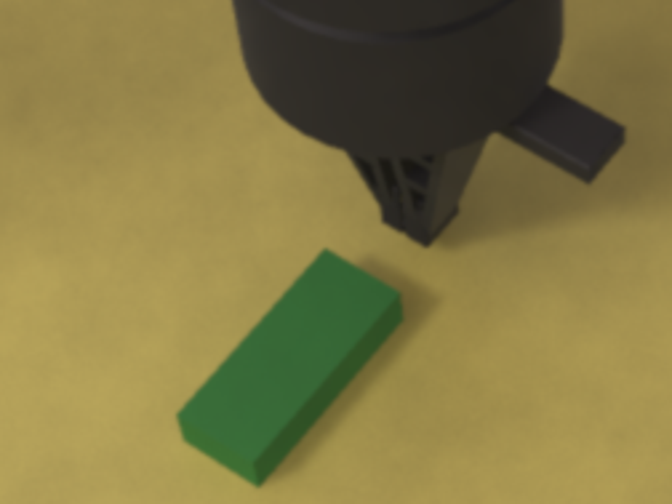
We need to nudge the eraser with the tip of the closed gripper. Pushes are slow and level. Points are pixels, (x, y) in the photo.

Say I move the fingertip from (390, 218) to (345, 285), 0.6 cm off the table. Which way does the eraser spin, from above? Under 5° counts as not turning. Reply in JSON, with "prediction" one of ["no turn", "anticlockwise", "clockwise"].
{"prediction": "no turn"}
